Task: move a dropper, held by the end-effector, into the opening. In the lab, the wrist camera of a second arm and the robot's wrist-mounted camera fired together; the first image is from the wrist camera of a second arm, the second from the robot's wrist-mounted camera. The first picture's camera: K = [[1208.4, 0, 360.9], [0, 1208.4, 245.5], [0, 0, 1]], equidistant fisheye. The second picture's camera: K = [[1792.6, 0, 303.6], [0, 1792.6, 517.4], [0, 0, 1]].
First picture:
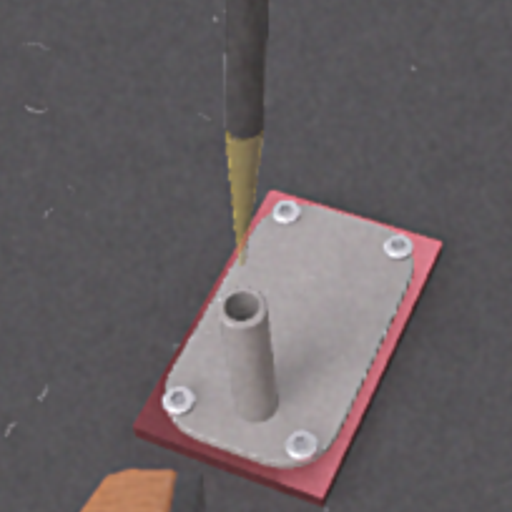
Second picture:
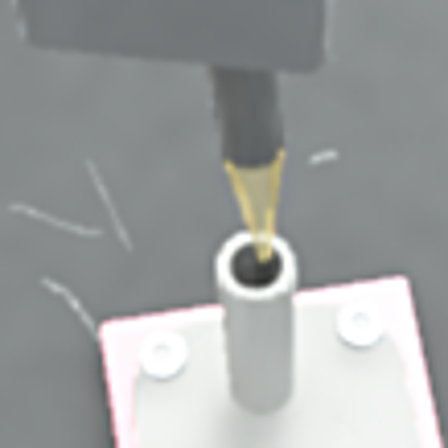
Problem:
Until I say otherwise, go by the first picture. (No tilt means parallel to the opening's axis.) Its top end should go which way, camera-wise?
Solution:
Toward the camera.

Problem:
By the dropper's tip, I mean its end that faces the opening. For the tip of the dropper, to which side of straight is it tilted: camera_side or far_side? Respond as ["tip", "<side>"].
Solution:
["tip", "camera_side"]

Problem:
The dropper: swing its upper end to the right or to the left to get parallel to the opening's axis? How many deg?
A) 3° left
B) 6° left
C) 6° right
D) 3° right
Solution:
B

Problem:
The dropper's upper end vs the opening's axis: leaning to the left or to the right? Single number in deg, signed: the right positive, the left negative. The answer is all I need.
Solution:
+6

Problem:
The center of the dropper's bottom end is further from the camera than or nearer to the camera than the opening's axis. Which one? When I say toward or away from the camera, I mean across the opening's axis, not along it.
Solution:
Further

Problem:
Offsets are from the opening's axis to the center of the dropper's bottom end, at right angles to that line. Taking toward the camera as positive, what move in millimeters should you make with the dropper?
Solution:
3 mm

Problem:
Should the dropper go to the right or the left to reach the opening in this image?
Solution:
The left

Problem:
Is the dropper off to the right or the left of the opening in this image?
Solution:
The right
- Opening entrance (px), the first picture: x=241, y=306
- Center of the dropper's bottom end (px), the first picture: x=242, y=264
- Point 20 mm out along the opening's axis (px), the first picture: x=232, y=239
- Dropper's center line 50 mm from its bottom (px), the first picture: x=246, y=43
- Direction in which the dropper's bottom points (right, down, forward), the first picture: [-0.08, 0.70, 0.71]
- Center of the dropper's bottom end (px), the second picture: x=264, y=255
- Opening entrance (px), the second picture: x=256, y=265
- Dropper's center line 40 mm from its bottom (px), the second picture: x=248, y=108
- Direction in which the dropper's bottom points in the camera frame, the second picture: [0.02, 0.21, 0.98]
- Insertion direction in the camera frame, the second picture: [0.00, 0.33, 0.94]
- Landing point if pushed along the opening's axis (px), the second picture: x=265, y=288
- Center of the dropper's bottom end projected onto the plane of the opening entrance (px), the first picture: x=246, y=291

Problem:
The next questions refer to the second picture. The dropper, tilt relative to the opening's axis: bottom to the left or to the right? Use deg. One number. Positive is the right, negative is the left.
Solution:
+1

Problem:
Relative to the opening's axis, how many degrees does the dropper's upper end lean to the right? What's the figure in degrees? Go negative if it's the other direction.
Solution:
-1
